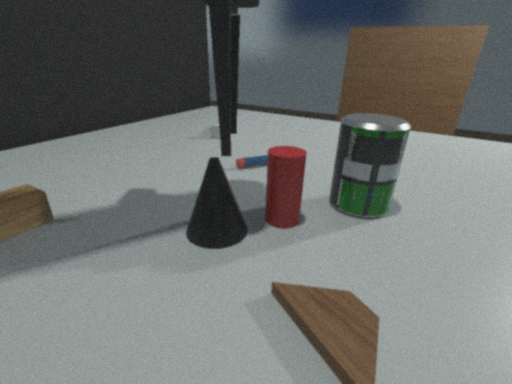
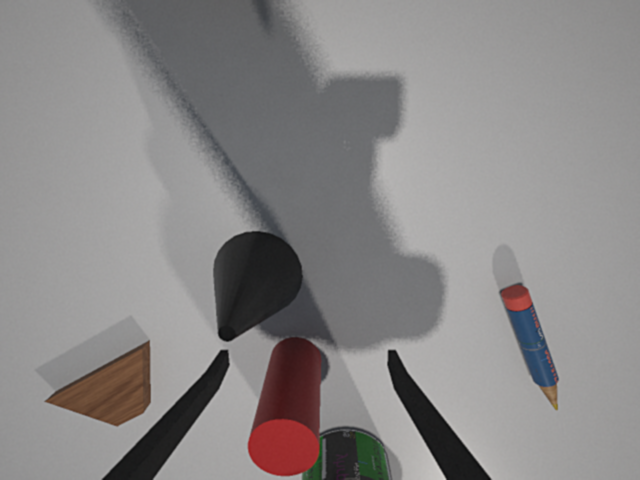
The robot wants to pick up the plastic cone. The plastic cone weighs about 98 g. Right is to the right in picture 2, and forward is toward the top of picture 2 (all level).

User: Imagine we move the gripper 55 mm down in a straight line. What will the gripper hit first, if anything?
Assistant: The plastic cone
